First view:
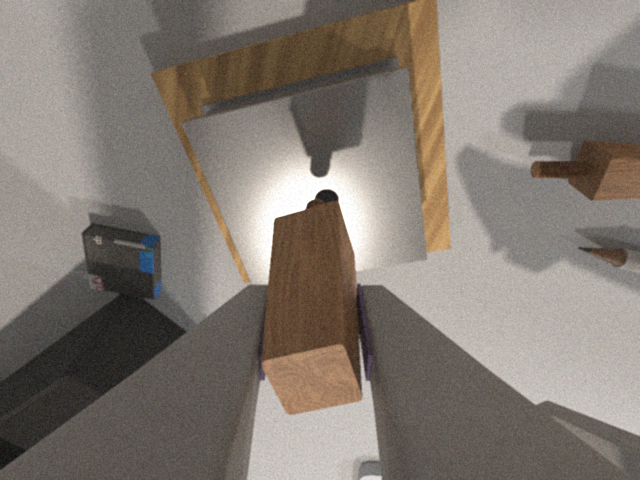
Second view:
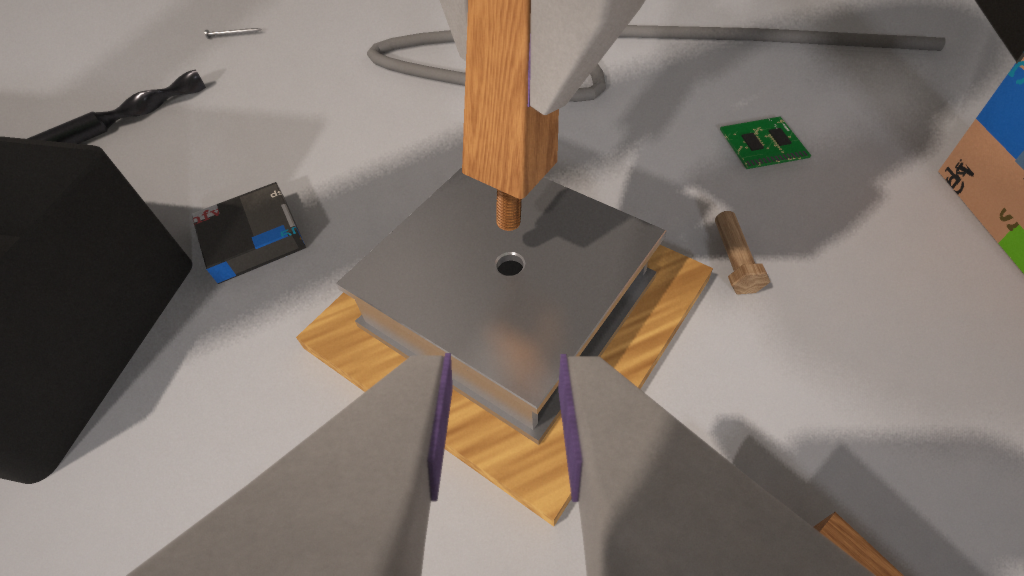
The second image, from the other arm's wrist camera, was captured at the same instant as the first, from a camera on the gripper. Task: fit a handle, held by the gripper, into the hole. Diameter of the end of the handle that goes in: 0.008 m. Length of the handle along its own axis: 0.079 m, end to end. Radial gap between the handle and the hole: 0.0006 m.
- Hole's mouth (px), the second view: [509, 263]
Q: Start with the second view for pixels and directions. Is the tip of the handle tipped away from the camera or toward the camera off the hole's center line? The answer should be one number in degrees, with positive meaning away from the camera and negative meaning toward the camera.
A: -1
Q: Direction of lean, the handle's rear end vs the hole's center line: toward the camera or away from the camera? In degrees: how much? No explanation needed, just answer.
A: Away, 1°
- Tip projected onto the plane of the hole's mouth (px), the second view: [511, 251]
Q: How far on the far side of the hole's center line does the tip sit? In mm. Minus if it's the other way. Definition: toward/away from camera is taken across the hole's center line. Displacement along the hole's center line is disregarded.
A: 5.5
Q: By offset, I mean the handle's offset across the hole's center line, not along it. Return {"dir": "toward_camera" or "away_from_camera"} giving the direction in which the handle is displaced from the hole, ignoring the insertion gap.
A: {"dir": "away_from_camera"}
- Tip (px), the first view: [315, 208]
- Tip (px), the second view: [508, 222]
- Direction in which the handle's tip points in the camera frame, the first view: [-0.01, -0.48, 0.88]
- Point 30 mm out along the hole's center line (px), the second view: [503, 200]
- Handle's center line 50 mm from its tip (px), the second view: [512, 85]
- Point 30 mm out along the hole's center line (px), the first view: [325, 240]
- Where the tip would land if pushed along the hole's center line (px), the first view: [317, 191]
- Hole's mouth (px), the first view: [326, 200]
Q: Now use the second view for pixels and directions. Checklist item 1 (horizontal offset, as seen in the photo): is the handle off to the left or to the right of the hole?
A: Right
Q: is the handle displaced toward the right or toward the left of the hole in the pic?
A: toward the right
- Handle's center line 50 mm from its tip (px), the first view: [314, 287]
